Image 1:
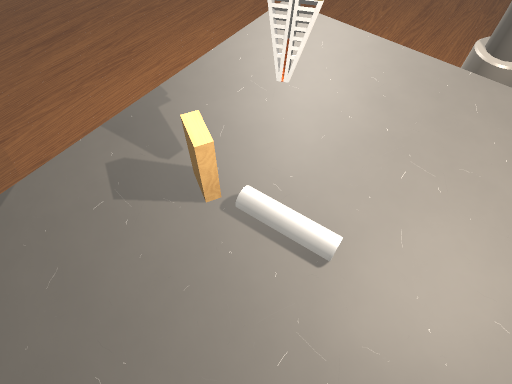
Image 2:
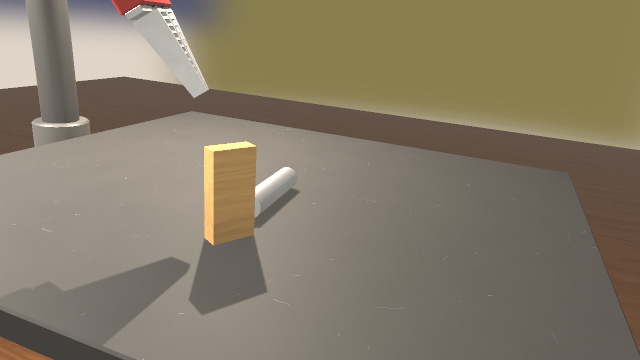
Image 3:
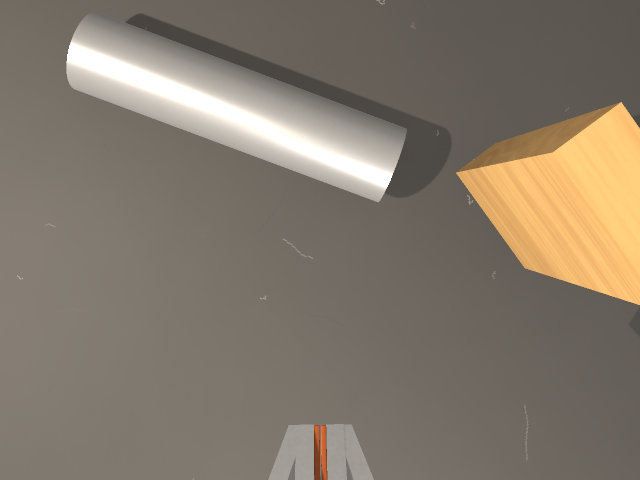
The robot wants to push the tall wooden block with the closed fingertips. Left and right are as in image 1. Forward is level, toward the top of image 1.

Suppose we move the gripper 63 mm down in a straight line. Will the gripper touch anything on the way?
No
